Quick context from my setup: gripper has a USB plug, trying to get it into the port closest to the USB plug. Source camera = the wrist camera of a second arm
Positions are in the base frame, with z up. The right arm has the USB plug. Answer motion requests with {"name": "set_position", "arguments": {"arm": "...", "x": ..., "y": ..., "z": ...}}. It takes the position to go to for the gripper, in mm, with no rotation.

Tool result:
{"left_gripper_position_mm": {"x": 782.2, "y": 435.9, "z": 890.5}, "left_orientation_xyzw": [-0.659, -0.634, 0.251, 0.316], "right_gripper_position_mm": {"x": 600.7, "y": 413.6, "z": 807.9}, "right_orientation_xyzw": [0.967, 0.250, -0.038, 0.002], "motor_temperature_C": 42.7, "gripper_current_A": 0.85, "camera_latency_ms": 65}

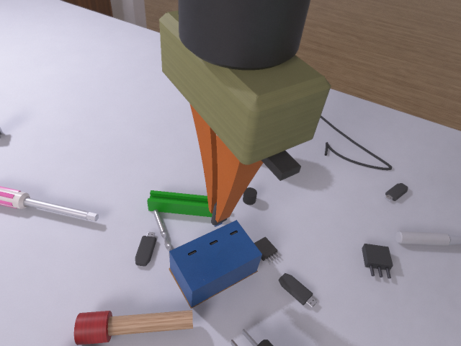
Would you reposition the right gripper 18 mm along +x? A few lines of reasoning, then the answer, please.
Now at {"x": 600.7, "y": 413.6, "z": 807.9}
Move by {"x": 18.0, "y": 0.0, "z": 0.0}
x: 600.7 + 18.0 = 618.7
y: 413.6 + 0.0 = 413.6
z: 807.9 + 0.0 = 807.9
So: {"name": "set_position", "arguments": {"arm": "right", "x": 618.7, "y": 413.6, "z": 807.9}}

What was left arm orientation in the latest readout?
[-0.659, -0.634, 0.251, 0.316]
